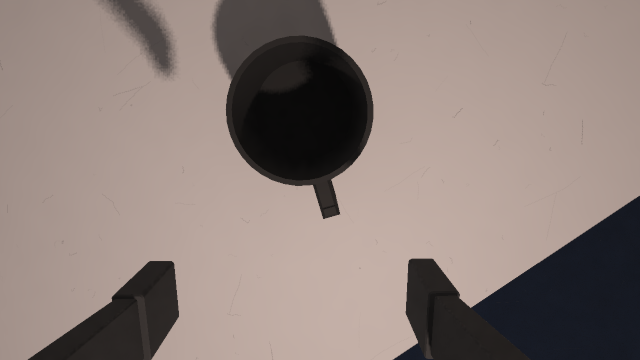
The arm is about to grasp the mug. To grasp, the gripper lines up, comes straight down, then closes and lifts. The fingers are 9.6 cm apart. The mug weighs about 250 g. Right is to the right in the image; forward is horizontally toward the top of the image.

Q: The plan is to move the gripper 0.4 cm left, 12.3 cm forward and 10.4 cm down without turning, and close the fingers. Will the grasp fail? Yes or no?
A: Yes

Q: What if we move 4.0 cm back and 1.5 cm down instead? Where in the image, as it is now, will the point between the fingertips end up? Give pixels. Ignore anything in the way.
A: (295, 347)

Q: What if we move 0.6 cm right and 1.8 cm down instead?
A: (307, 268)

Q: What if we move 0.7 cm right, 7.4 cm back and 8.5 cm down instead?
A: (311, 323)
